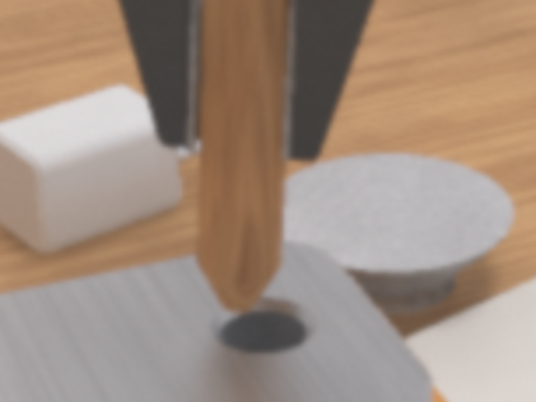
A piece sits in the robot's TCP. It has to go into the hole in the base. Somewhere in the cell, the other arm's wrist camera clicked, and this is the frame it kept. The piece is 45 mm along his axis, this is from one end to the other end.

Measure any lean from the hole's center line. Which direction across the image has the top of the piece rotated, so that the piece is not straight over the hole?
Right

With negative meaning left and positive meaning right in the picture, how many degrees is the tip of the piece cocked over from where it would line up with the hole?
-3°

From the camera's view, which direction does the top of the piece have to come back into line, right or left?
Left

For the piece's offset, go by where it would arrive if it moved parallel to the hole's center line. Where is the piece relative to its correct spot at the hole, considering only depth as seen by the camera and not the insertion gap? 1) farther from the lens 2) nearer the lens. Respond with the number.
1

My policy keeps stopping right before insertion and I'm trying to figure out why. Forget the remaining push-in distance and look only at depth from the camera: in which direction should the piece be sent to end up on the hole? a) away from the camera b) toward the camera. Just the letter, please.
b

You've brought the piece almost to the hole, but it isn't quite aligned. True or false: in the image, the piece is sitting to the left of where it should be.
True

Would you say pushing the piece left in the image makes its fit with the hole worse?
Yes
